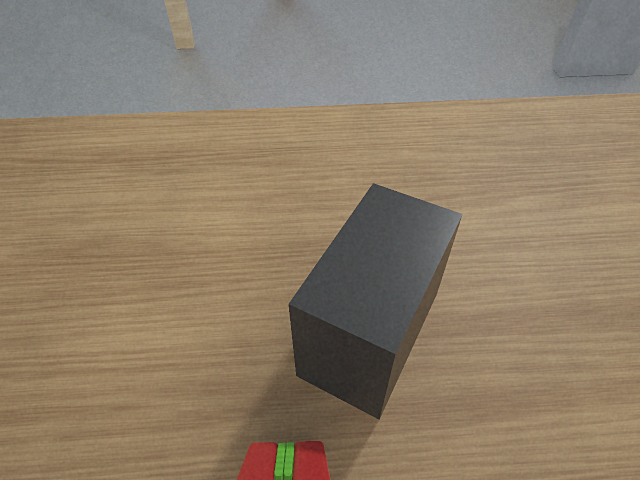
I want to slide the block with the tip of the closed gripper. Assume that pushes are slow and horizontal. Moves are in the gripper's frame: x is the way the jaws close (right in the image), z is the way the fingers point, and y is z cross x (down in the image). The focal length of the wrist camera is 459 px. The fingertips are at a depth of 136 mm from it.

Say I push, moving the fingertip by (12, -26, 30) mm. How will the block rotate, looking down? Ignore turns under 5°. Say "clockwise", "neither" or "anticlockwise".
clockwise

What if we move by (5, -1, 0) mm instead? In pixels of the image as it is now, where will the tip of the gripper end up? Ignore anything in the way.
(304, 464)

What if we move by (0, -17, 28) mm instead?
(290, 371)
